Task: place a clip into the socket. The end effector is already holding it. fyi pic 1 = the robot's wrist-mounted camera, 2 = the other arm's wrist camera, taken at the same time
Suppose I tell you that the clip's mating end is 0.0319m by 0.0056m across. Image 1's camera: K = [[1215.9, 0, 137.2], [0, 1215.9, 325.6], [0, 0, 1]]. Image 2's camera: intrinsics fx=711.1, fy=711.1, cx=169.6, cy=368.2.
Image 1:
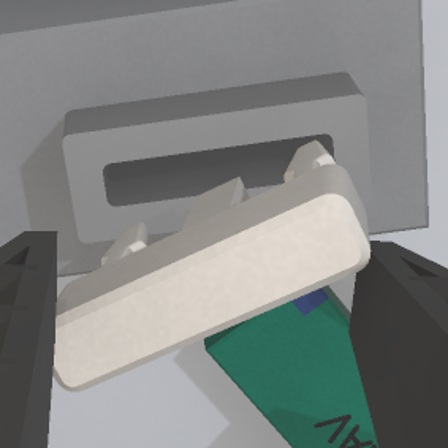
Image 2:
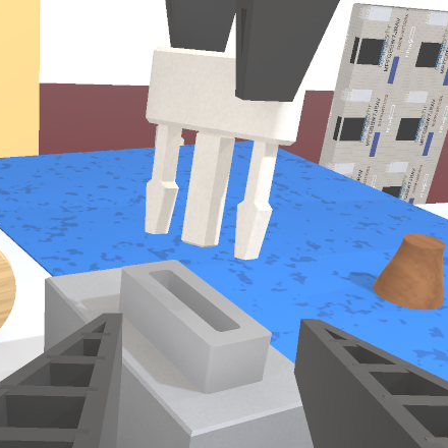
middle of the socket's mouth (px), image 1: [219, 170]
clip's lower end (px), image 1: [226, 204]
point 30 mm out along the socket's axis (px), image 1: [239, 251]
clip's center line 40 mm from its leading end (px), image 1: [196, 299]
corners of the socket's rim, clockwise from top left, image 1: [101, 164], [332, 132], [335, 176], [108, 208]
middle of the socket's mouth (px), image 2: [192, 298]
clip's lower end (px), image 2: [199, 244]
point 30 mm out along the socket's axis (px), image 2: [208, 174]
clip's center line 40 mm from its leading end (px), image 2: [228, 55]
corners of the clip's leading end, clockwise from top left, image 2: [143, 231], [158, 230], [258, 258], [245, 260]
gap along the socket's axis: 1.37 cm
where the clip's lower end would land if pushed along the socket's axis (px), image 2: [191, 298]
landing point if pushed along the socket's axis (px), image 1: [218, 170]
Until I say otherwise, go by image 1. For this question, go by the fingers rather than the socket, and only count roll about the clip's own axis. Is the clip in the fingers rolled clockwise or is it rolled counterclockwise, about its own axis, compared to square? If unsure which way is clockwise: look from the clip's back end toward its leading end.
counterclockwise
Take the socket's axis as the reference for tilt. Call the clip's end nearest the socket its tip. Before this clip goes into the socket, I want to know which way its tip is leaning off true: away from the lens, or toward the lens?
Away from the lens
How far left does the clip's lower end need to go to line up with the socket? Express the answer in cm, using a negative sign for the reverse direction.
0.00
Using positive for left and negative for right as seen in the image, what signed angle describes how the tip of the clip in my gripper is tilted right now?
-8°
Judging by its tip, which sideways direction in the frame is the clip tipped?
Right
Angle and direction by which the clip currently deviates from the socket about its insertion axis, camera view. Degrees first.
20° counterclockwise
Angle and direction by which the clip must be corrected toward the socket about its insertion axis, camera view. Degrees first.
20° clockwise
